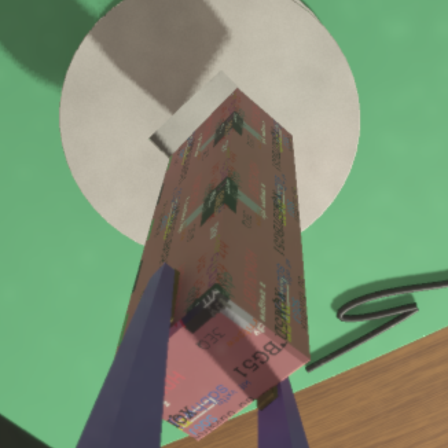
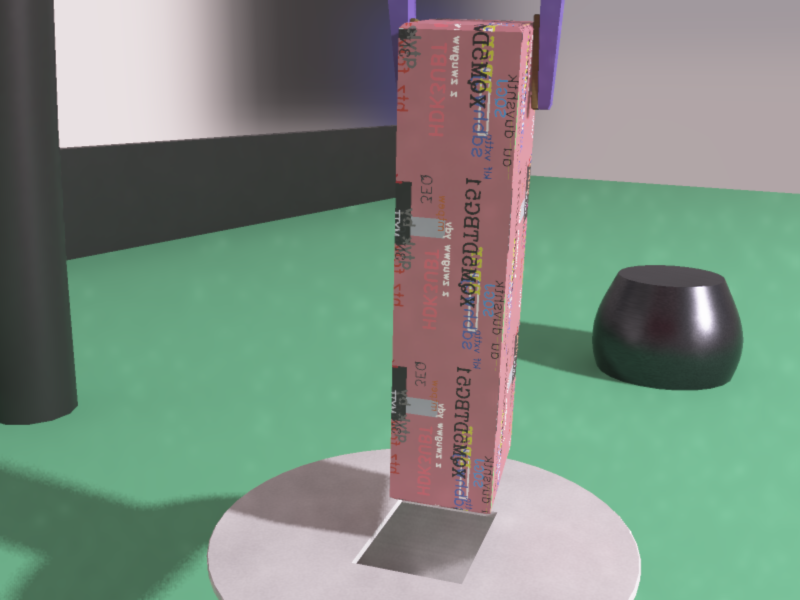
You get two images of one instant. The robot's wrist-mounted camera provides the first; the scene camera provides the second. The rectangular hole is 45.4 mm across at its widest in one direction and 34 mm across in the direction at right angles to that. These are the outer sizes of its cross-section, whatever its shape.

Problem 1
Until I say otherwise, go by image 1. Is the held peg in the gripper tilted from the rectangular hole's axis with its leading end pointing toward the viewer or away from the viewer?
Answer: Toward
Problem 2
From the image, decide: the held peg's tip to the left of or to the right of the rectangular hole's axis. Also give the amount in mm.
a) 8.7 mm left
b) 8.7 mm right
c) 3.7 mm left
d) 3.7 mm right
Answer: b
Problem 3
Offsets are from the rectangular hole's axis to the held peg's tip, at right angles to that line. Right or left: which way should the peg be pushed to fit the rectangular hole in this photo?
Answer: It should be pushed to the left.
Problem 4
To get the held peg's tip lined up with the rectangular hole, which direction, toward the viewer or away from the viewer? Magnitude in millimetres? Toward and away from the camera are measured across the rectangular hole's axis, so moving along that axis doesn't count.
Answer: 1.2 mm away
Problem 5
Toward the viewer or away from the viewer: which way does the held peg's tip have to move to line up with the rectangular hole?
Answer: Away
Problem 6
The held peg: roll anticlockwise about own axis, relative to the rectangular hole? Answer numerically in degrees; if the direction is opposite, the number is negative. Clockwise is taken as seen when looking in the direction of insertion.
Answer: +4
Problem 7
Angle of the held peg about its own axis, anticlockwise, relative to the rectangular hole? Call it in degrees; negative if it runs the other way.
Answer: +4
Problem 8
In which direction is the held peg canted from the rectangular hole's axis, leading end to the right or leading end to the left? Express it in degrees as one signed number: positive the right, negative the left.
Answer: +1
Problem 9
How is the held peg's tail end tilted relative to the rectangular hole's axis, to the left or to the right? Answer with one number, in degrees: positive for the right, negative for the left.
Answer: -1
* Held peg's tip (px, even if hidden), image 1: [230, 144]
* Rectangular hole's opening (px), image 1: [211, 131]
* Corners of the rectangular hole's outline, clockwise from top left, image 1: [147, 139], [221, 69], [275, 124], [201, 189]
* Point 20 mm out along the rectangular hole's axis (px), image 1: [209, 145]
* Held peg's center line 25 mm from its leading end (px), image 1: [227, 171]
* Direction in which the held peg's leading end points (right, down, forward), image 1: [0.05, -0.61, 0.79]
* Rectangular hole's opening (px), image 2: [428, 536]
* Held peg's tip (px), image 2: [453, 472]
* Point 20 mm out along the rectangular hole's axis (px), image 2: [429, 478]
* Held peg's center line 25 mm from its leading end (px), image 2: [456, 401]
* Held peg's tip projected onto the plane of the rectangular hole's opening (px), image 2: [452, 529]
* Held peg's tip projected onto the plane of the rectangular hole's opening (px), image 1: [231, 130]
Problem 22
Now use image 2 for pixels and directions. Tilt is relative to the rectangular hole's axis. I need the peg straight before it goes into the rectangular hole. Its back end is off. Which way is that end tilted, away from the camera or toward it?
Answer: Toward the camera.
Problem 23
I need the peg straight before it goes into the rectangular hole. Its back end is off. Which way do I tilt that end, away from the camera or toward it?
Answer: Away from the camera.
